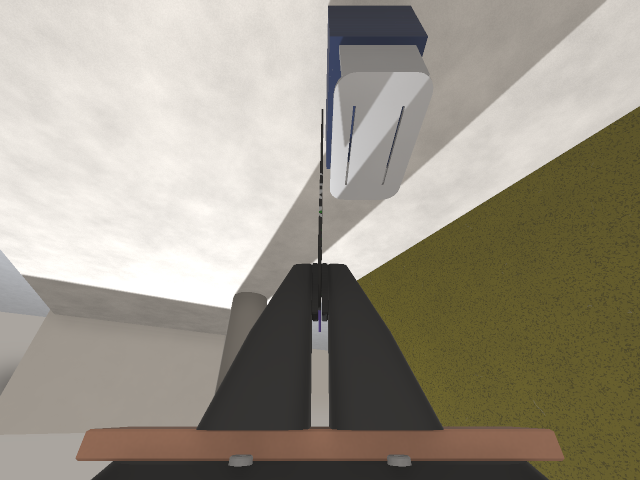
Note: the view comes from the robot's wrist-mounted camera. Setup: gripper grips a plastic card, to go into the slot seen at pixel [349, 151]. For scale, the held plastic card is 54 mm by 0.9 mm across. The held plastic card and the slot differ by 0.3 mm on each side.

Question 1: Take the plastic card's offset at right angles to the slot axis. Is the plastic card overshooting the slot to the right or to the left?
left
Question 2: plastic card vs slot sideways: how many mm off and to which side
16 mm, left
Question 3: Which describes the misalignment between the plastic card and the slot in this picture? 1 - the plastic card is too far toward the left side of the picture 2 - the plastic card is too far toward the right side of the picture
1
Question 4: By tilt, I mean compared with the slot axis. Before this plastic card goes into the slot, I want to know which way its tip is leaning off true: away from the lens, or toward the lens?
Away from the lens
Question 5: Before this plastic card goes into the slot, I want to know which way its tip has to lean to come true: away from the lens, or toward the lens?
Toward the lens
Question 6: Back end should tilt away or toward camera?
away
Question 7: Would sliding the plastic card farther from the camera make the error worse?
No
